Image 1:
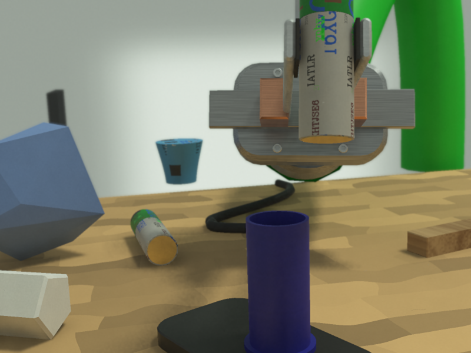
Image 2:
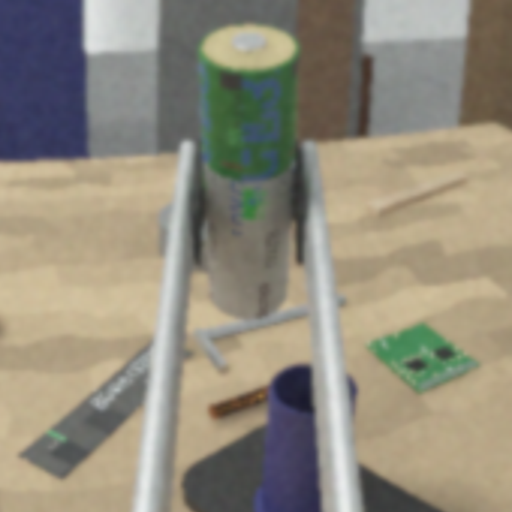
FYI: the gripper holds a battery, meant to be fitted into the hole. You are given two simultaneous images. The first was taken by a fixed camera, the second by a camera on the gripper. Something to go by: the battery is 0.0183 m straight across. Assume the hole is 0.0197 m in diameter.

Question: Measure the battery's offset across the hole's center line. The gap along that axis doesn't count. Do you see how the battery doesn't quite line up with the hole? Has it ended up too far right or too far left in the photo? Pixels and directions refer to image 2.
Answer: It's ended up too far left.
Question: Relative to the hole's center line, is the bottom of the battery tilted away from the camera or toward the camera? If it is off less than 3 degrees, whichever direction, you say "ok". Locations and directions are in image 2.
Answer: Away
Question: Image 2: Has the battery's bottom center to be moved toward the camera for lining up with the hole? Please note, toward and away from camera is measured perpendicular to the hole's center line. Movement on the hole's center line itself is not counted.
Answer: Yes
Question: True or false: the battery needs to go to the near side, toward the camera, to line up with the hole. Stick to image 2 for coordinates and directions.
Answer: True
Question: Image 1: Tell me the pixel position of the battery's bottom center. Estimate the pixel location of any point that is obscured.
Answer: [326, 140]
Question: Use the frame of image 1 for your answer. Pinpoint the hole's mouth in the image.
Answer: [277, 218]
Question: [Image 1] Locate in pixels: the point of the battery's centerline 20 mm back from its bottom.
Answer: [326, 81]
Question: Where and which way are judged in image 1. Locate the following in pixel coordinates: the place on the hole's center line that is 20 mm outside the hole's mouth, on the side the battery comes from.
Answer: [276, 161]
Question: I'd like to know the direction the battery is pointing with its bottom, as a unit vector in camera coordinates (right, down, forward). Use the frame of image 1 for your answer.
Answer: [-0.01, 1.00, -0.09]
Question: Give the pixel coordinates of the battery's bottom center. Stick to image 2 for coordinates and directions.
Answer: [248, 291]
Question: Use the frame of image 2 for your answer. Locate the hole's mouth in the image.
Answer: [313, 388]
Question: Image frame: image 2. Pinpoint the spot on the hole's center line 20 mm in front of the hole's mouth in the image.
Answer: [319, 325]
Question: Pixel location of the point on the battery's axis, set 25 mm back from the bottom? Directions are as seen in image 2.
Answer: [248, 213]
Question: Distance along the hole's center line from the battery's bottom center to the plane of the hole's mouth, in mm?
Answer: 27.4 mm
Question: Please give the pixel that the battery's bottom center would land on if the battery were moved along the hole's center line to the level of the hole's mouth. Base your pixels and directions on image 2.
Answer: [245, 380]
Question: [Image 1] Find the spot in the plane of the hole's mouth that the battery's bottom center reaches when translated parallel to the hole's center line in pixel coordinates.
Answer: [326, 219]
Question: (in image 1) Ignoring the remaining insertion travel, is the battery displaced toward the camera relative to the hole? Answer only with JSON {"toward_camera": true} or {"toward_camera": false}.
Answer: {"toward_camera": true}
